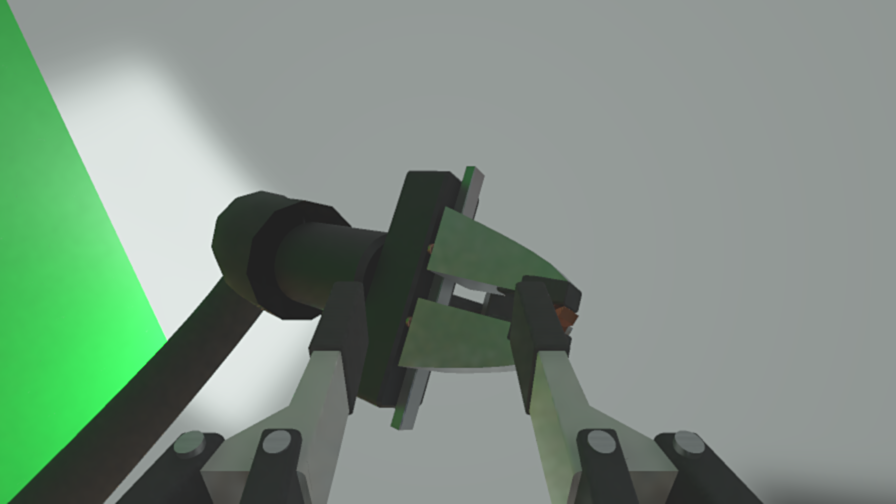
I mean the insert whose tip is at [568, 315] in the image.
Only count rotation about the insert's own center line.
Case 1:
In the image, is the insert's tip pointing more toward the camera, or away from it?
Toward
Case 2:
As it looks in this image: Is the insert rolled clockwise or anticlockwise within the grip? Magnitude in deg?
Clockwise, 18°
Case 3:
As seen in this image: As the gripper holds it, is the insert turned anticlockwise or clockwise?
Clockwise
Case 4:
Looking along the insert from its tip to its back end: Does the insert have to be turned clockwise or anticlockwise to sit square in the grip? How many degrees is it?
Anticlockwise, 18°
